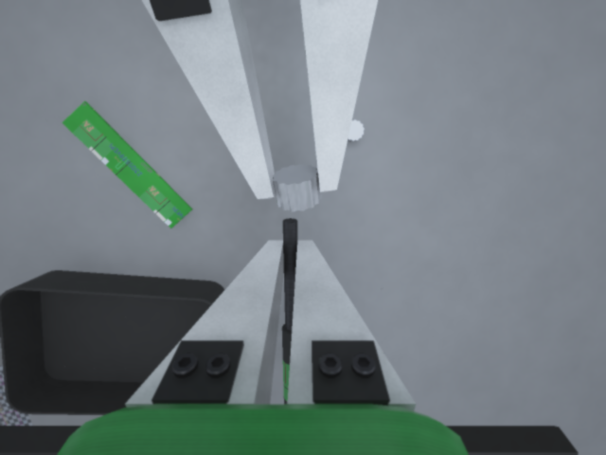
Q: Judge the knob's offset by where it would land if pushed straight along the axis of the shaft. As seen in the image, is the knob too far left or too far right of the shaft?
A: Too far right
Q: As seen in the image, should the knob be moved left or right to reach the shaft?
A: Left
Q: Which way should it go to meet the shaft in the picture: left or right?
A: Left
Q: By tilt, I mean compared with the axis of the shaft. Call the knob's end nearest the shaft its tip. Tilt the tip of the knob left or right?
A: Left
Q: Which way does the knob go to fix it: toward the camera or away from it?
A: Toward the camera, 4.3 mm.
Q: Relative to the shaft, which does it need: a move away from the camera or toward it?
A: toward
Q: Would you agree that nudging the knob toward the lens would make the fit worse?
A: No
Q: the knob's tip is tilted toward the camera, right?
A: no
